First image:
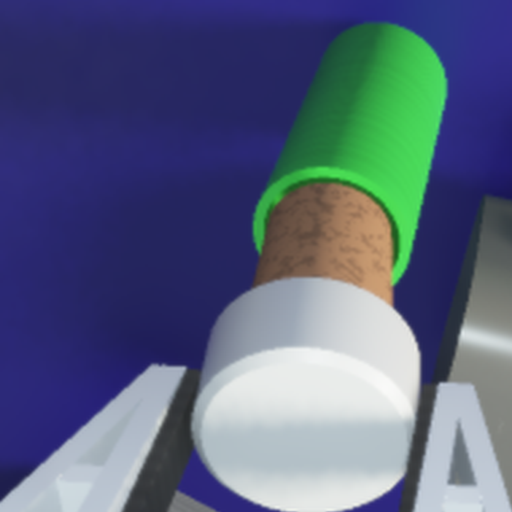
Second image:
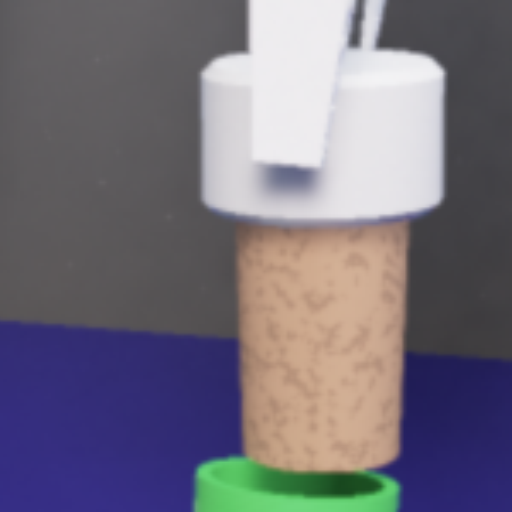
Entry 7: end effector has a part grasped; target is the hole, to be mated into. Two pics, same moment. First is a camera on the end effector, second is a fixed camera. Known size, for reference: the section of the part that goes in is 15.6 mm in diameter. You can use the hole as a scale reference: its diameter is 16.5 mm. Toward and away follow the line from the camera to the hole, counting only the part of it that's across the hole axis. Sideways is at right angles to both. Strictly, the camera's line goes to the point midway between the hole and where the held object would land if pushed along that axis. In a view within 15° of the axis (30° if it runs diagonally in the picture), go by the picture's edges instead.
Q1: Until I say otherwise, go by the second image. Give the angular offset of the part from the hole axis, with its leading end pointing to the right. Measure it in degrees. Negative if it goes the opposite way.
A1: 4
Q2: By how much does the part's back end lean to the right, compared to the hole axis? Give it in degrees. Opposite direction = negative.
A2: -4
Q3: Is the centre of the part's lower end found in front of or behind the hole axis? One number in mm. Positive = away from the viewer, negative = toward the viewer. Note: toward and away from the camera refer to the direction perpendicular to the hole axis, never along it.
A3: 0
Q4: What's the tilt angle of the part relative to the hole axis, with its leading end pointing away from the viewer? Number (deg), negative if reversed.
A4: 5
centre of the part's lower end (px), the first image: [329, 236]
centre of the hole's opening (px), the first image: [332, 238]
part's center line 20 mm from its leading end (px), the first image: [317, 338]
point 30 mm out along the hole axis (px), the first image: [285, 381]
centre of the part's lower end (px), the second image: [320, 450]
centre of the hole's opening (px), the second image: [297, 479]
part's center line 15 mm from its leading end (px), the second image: [321, 294]
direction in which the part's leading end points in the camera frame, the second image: [0.02, 0.98, 0.21]
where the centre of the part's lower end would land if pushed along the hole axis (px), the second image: [318, 481]
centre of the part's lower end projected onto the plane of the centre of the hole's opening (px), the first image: [333, 223]
